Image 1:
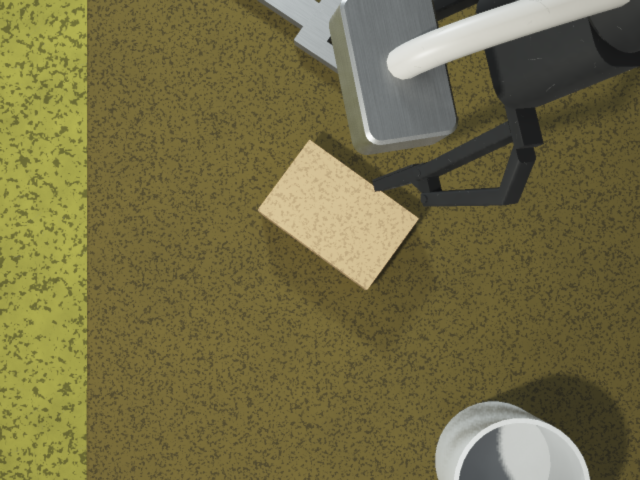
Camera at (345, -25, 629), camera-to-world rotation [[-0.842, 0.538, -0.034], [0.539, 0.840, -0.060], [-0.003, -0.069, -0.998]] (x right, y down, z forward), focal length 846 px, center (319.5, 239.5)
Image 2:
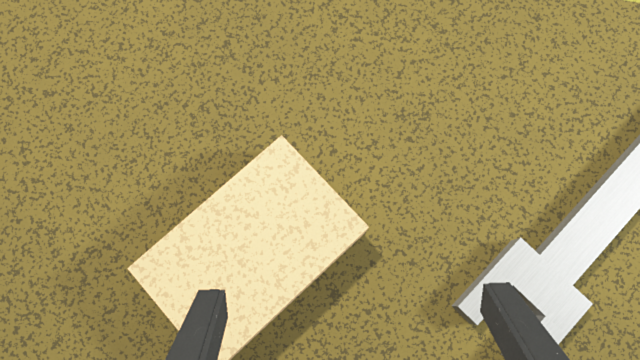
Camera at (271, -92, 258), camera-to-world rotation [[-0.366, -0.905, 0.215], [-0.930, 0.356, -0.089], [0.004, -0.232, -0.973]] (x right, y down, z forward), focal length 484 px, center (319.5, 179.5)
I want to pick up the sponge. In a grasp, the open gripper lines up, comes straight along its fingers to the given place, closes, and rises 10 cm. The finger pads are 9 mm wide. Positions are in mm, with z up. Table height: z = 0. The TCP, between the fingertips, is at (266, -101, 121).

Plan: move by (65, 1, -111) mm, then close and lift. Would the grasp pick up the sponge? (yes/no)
no
